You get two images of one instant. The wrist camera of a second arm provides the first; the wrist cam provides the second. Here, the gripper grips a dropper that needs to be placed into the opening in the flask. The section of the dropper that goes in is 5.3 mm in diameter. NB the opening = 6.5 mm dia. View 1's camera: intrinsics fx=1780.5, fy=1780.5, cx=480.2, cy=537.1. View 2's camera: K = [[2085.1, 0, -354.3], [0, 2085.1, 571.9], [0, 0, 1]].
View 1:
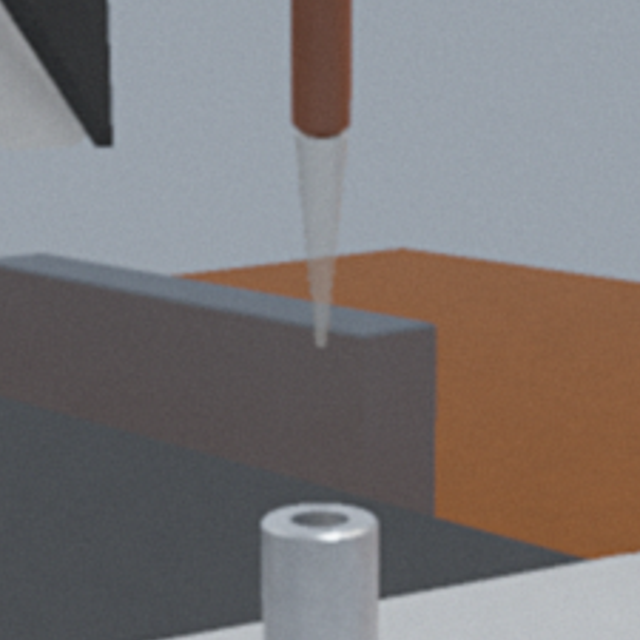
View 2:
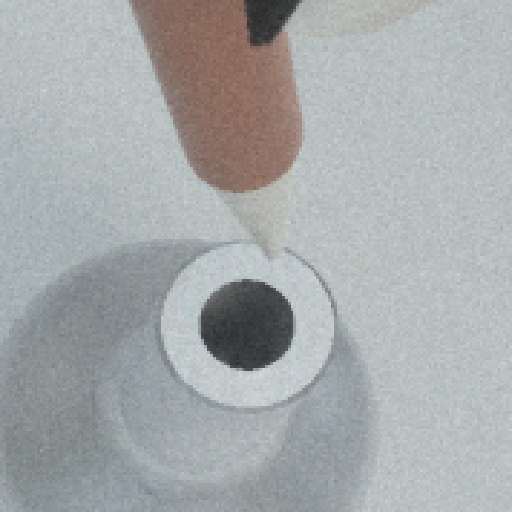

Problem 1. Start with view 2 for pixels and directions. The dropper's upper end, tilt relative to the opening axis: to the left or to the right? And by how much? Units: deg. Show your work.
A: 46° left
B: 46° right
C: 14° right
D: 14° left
Tip at (274,252)
30 mm back along its center line: (231,93)
If it were straight, that would be at (391,69)
The difference has a component of 156.6 px to the left
At about 21.95 px/mm, that's 156.6 / 21.95 = 7.1 mm
Its upper end leans asin(7.1 / 30) = 14° that way, so its tip points to the right
So: D

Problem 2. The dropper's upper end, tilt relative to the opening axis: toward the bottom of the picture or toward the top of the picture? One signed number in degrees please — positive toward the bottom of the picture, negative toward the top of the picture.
1
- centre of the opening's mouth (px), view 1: (319,519)
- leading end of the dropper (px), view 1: (321,344)
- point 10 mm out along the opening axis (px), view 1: (318,428)
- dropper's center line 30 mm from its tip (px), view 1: (321,55)
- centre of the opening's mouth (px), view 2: (247,324)
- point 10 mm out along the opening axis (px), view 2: (273,286)
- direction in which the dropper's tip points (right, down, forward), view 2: [0.35, 0.11, 0.93]
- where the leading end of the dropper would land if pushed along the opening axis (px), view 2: (223,330)
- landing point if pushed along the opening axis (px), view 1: (322,523)

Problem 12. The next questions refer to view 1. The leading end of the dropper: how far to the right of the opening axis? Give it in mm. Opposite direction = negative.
0.3

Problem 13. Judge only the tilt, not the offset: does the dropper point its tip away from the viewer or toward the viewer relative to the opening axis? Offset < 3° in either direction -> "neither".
away

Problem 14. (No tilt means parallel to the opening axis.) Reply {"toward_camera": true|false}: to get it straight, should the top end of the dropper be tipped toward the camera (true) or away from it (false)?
{"toward_camera": false}

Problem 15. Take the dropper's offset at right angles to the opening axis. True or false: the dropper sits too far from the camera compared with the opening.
False

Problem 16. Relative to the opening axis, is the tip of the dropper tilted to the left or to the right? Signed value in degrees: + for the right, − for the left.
-1
